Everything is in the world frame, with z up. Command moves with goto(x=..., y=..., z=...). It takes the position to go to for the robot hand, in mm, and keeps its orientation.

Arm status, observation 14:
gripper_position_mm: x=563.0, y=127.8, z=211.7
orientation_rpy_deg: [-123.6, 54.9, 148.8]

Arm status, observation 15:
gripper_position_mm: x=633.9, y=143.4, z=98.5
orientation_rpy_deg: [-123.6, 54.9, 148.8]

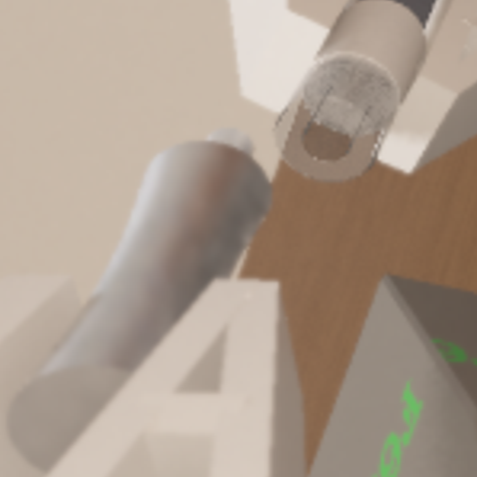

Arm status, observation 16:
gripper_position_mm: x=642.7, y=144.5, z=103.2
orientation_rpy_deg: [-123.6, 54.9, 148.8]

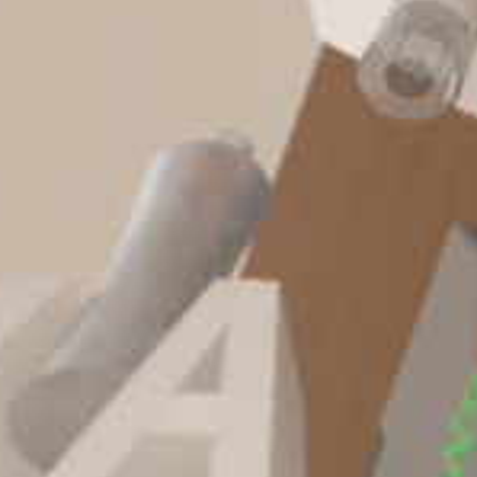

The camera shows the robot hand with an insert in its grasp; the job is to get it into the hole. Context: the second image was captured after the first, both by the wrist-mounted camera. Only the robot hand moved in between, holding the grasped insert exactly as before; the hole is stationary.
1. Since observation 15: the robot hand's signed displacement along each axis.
x=8.8, y=1.1, z=4.7

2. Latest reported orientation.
[-123.6, 54.9, 148.8]
